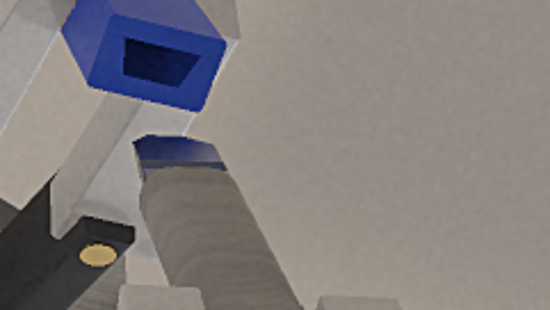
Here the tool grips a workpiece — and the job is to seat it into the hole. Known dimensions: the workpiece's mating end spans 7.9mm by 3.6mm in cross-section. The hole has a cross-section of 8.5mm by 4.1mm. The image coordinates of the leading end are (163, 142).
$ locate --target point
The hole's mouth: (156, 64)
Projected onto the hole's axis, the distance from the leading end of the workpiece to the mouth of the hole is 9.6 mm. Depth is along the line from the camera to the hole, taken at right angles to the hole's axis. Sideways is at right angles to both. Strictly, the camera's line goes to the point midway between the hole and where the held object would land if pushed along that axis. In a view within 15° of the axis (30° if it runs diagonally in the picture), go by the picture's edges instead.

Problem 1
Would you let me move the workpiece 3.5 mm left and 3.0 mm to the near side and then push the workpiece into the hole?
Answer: Not yet. That move goes the wrong way. Swing the workpiece's rear end 2.4° right, pivoting on its leading end. Twist it 13.1° clockwise, as seen from its rear end. Shift the workpiece 3.5 mm right and 3.0 mm to the near side. Then push it straight in.
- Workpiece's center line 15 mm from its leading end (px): (196, 216)
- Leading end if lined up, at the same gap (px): (180, 102)
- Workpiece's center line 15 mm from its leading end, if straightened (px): (203, 214)
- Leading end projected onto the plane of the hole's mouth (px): (140, 102)
